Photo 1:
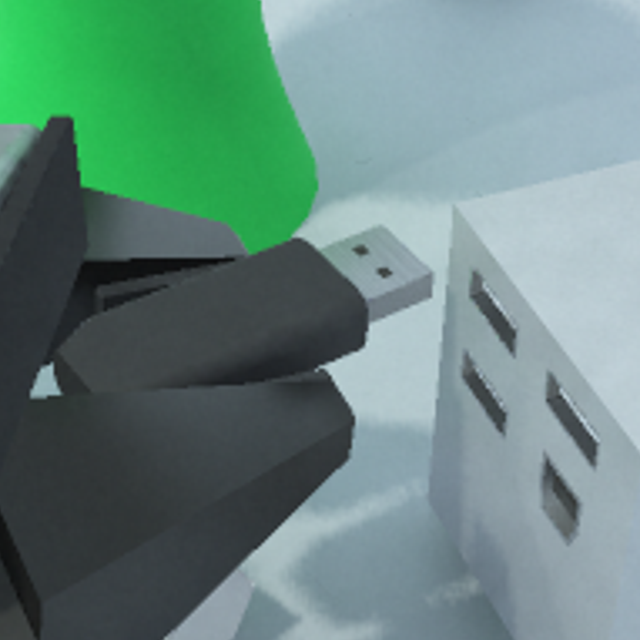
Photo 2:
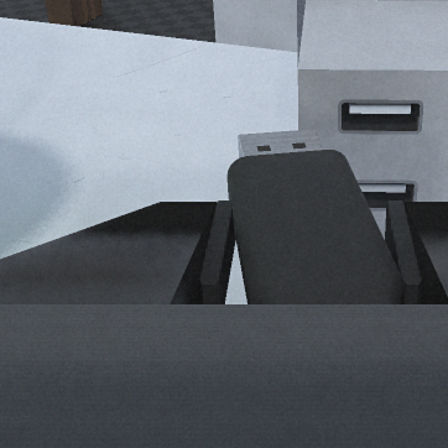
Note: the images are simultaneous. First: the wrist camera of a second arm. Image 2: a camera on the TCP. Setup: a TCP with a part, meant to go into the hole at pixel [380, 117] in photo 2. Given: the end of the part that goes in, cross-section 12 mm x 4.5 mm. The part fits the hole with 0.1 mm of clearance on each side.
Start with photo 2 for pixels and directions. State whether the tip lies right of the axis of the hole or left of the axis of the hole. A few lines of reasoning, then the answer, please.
Tip at [276, 144], hole at [380, 117]
Gap along the axis ≈ 4.5 mm
Pushed straight in, it lands at [278, 132]
Its miss has a component of 101.3 px left
Scale that way ≈ 6.28 px/mm
Offset = 101.3 / 6.28 = 16.1 mm
Answer: Left

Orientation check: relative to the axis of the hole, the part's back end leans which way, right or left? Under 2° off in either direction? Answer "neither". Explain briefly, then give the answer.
Tip at [276, 144]
30 mm back along its center line: [309, 247]
If it were straight, that would be at [261, 250]
The difference has a component of 47.8 px right
At about 7.98 px/mm, that's 47.8 / 7.98 = 6.0 mm
Its back end leans asin(6.0 / 30) = 12° that way, so its tip points left
Answer: Right

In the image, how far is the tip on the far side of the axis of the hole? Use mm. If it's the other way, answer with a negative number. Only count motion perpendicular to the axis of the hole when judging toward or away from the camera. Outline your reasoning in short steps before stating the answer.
Photo 2: tip at [276, 144], hole at [380, 117]
Photo 1: tip at [407, 260], hole at [493, 311]
Let g be the gap along the axis, d the offset away from photo 2's camera, and s the offset to the right in photo 2
s ≈ -16.1 mm
In photo 2 it looks 2.4 mm out along the axis: 0.41 g + 0.9 d + 0.13 s = 2.4
In photo 1 it looks 9.3 mm out along the axis: 0.92 g + 0.28 d - 0.27 s = 9.3
Solving: g = 4.5 mm, d = 2.9 mm
Answer: 2.9

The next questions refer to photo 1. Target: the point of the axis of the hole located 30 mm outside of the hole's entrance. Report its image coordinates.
[271, 368]

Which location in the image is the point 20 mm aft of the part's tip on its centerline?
[279, 312]

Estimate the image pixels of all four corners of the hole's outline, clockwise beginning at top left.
[473, 267], [516, 327], [513, 355], [470, 296]

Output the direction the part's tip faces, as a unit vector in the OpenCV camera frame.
[0.80, -0.34, 0.50]

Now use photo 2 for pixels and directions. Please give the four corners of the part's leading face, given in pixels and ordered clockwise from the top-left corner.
[237, 134], [314, 128], [314, 154], [238, 160]

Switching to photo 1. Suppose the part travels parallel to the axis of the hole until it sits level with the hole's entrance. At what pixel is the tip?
[437, 252]
